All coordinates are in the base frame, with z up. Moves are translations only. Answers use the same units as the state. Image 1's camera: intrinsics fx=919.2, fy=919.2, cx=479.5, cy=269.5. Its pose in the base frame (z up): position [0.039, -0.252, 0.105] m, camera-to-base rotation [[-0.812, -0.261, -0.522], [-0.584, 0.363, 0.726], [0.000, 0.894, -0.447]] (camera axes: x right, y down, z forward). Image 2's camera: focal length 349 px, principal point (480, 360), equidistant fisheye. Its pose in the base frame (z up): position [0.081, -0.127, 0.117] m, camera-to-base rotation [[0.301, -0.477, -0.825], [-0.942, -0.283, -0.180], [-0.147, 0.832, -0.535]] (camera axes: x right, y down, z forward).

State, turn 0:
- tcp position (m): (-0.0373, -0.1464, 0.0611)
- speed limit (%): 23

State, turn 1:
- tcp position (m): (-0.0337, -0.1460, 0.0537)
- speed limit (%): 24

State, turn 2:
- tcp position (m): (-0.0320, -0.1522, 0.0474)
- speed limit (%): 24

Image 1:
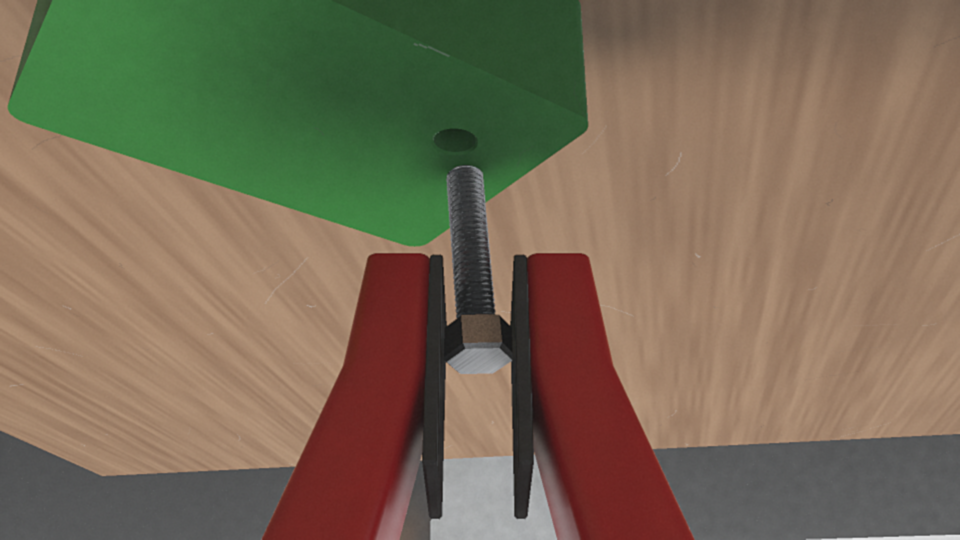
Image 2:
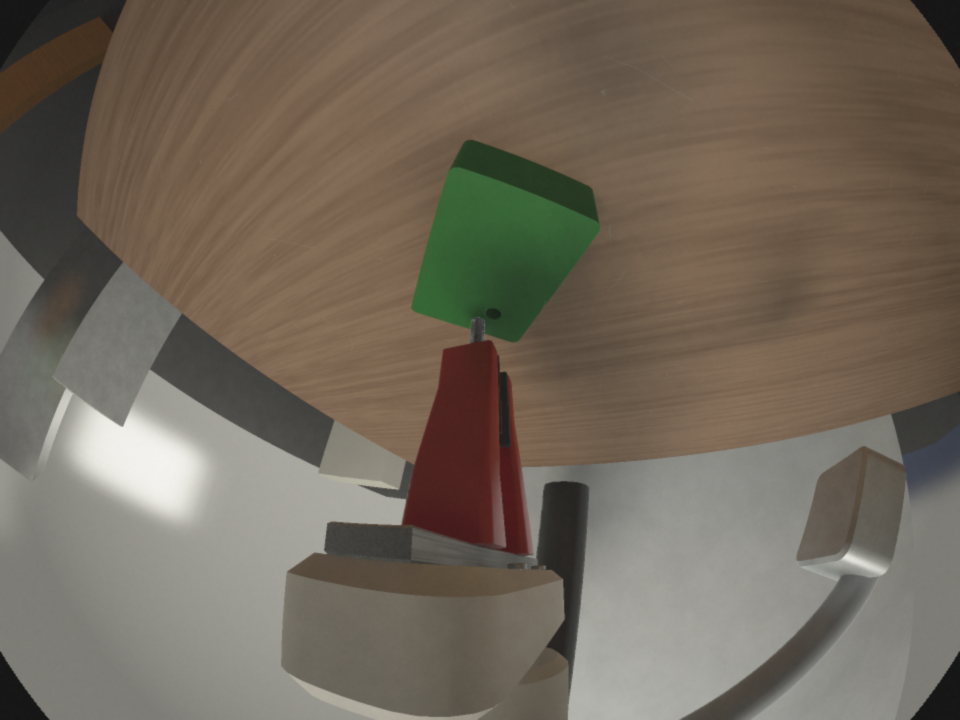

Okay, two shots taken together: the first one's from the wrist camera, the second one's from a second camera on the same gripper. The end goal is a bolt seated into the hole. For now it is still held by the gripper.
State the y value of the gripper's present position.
-0.1522 m
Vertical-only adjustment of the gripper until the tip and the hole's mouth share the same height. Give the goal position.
(-0.0320, -0.1522, 0.0456)
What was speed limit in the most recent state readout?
24%
